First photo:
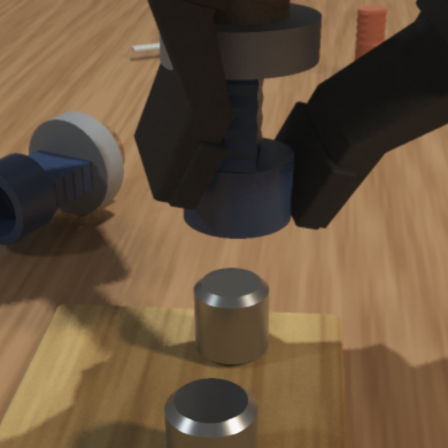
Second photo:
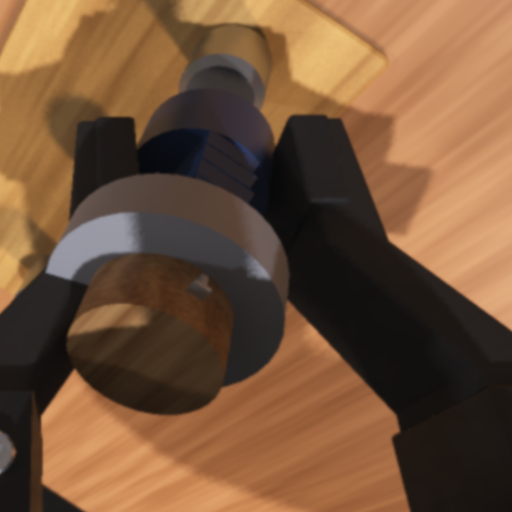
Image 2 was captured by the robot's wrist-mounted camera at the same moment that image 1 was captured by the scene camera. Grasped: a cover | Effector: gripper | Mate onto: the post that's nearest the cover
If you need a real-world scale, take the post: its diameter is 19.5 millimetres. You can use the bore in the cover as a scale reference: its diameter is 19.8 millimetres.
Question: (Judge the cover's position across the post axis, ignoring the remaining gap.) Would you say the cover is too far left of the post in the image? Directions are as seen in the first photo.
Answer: No
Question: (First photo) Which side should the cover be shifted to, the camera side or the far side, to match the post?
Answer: The far side, 0.9 mm.
